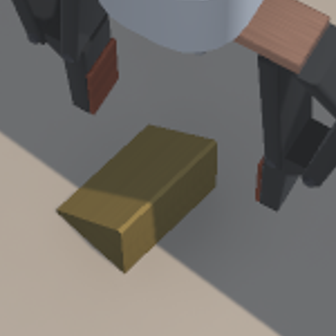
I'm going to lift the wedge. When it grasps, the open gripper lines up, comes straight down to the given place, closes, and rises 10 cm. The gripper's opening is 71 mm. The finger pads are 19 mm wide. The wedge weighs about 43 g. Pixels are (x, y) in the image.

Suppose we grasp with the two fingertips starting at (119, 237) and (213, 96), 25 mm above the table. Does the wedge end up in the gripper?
No
